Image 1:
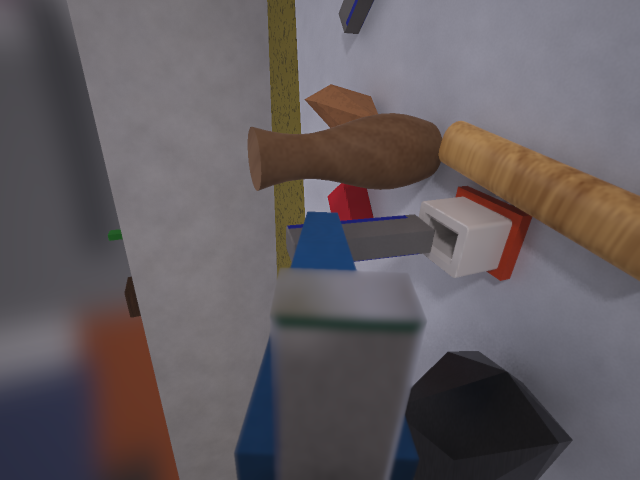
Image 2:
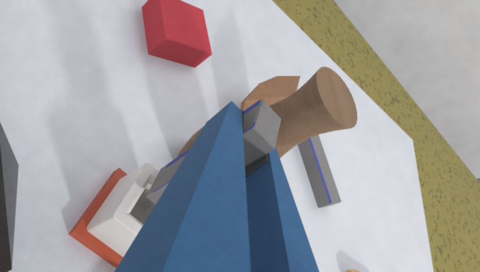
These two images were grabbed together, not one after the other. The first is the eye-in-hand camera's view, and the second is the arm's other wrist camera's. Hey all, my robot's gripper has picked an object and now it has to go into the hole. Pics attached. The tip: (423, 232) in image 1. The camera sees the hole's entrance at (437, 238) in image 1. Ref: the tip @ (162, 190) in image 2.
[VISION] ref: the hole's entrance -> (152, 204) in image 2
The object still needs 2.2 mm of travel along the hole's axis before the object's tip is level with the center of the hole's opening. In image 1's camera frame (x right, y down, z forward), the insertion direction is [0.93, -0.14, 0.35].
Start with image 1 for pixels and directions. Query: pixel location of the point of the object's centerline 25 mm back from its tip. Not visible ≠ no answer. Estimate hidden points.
(368, 238)
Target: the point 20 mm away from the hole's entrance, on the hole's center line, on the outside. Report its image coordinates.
(395, 245)
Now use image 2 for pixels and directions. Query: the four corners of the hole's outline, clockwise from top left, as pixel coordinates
(151, 179), (171, 196), (153, 229), (131, 212)
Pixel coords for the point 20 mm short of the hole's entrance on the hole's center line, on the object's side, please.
(183, 189)
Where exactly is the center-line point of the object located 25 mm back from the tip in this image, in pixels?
(203, 164)
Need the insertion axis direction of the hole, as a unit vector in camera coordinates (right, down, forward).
[-0.68, 0.37, 0.63]
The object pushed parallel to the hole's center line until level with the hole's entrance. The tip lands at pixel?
(159, 192)
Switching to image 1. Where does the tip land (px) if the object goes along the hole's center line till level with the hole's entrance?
(427, 232)
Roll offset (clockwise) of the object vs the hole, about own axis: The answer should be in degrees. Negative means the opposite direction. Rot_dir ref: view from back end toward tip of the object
-0.2
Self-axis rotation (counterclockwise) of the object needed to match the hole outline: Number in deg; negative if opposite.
-0.2
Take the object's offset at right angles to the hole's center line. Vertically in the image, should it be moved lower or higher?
Lower
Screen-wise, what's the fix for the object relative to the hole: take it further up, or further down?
Take it further down on the screen.
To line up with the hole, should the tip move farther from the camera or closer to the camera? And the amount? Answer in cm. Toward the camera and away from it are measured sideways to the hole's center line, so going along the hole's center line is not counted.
0.5 cm closer
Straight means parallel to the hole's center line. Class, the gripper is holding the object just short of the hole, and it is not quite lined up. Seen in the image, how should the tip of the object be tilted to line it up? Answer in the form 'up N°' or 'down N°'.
up 2.7°
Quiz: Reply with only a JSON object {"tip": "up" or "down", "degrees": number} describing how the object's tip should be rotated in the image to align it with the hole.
{"tip": "up", "degrees": 2.7}
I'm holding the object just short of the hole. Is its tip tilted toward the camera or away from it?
Toward the camera.
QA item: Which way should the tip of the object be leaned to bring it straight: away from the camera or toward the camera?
The tip should be leaned 6.0° away from the camera.
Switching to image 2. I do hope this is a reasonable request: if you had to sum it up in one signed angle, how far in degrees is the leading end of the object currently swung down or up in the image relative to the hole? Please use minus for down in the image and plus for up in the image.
-4.0°
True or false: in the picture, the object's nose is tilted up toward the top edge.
False
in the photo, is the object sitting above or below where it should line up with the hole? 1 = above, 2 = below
1
